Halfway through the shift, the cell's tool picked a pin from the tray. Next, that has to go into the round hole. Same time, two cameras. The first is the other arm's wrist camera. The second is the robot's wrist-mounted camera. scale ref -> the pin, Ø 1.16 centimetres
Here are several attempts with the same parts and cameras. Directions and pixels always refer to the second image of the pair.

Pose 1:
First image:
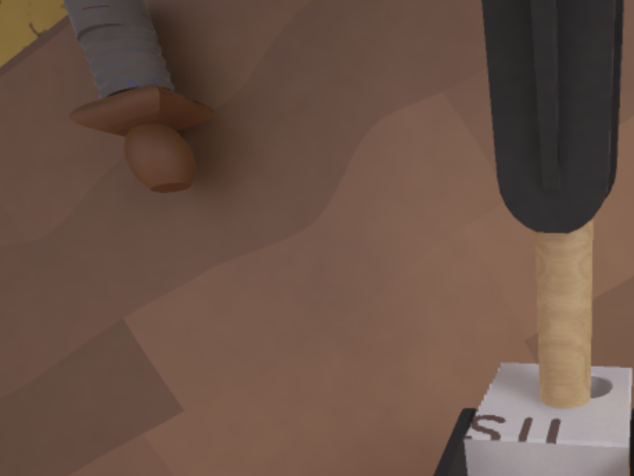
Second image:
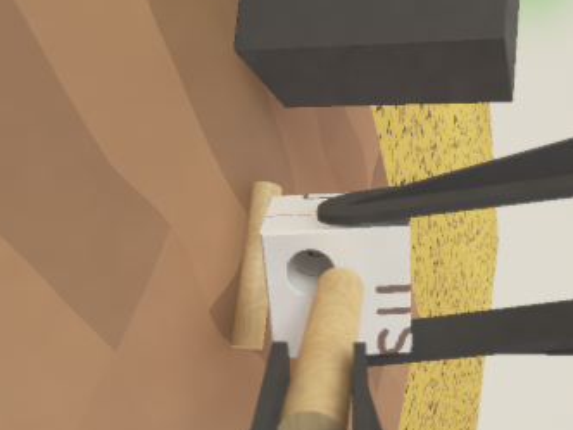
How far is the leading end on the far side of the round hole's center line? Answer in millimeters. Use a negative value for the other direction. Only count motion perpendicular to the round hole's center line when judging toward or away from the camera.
3.3
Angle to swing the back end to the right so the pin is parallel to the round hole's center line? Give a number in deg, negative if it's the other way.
4
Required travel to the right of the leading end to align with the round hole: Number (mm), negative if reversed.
-7.6
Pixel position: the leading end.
[340, 289]
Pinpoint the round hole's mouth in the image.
[310, 273]
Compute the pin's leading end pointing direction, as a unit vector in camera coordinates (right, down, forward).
[0.04, -0.43, 0.90]

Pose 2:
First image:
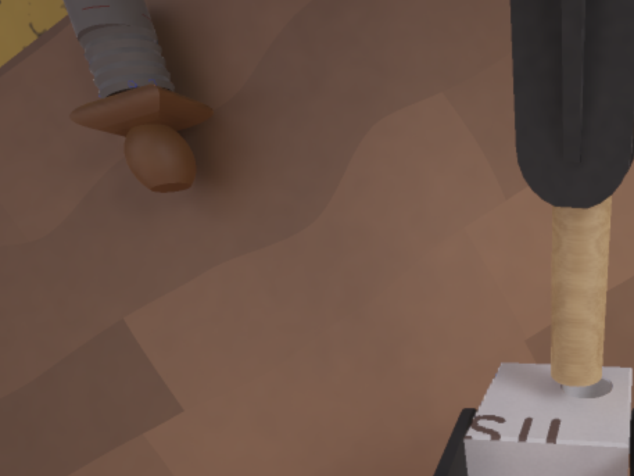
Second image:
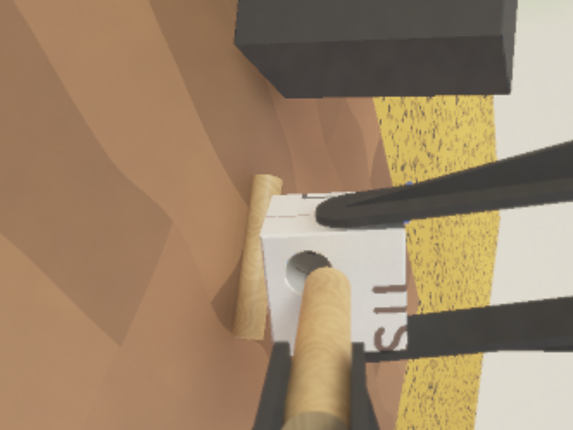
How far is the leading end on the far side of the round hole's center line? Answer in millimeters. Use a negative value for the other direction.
1.2
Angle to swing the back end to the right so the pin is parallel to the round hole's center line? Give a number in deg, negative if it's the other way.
0
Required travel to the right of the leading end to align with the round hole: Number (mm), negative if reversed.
-5.0
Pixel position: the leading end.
[327, 289]
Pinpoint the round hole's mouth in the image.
[308, 273]
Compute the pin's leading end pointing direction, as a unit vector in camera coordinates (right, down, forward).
[-0.03, -0.43, 0.90]
